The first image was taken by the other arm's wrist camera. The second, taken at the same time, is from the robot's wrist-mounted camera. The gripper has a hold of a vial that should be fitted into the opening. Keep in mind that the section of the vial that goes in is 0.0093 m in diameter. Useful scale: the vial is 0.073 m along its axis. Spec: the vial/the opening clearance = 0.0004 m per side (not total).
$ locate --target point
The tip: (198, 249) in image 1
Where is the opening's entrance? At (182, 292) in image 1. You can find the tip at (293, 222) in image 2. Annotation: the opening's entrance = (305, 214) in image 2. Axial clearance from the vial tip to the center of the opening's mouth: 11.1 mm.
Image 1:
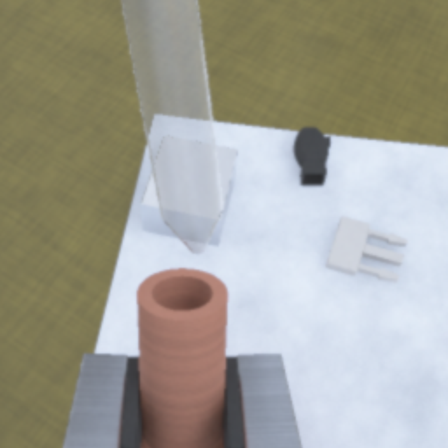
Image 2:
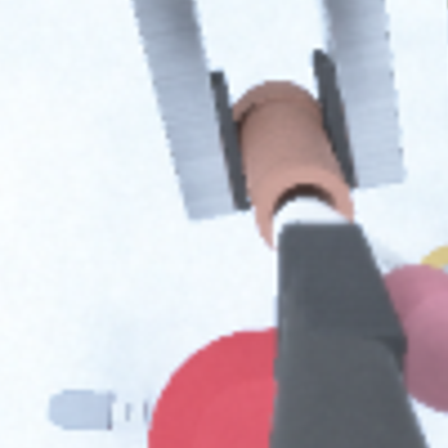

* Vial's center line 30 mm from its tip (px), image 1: (172, 85)
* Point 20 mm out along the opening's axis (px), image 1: (182, 187)
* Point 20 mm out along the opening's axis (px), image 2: (322, 268)
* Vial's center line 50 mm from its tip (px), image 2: (386, 296)
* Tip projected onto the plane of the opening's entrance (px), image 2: (285, 194)
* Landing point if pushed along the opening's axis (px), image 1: (197, 306)
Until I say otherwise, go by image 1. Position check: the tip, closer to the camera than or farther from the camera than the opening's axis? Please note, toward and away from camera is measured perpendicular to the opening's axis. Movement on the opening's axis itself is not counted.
Closer
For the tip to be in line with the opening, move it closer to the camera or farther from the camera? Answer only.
Farther
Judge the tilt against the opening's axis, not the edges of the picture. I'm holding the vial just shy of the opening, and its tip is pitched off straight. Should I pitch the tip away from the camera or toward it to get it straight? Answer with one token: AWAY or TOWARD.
TOWARD
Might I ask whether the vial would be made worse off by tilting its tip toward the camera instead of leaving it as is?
No
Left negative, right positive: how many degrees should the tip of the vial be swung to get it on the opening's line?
-7°
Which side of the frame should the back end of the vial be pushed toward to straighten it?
Right
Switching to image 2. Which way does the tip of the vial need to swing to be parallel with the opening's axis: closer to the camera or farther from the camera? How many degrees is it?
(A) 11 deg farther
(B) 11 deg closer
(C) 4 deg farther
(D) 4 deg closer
B
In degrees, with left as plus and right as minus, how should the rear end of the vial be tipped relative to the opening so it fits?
+8°
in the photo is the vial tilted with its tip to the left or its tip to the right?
left
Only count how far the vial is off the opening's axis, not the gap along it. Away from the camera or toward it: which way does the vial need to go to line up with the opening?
away
